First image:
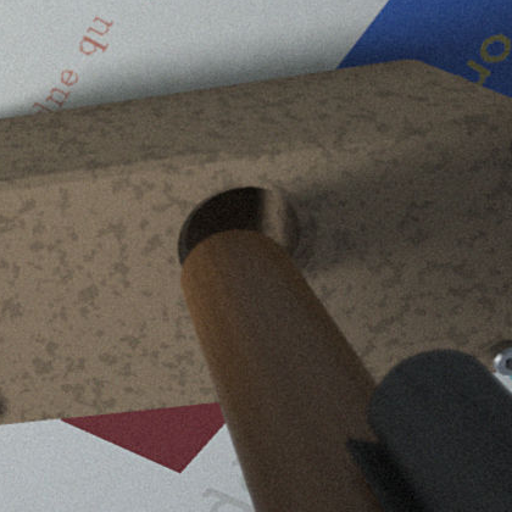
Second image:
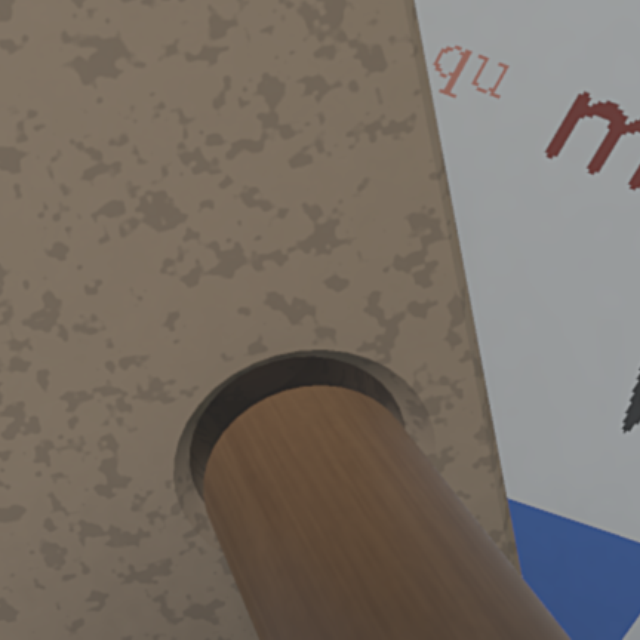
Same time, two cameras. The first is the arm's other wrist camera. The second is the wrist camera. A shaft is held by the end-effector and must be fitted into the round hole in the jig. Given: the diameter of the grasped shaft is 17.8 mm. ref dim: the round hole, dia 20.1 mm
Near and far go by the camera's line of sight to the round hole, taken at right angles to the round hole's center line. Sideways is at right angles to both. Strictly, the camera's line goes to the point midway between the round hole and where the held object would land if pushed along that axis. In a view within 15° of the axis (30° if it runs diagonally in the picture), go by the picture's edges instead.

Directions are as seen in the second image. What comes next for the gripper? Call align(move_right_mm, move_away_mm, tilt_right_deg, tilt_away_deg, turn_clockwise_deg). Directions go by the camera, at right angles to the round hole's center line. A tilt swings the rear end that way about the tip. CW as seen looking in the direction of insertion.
align(0.3, 4.4, -3, 2, 0)
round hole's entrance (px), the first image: (246, 243)
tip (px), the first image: (236, 278)
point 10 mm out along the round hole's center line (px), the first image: (270, 282)
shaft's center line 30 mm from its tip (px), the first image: (324, 454)
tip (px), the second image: (308, 481)
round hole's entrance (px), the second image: (304, 464)
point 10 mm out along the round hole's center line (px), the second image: (344, 544)
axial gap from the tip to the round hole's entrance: 7.0 mm
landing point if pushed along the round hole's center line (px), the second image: (283, 429)
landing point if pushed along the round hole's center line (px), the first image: (222, 251)
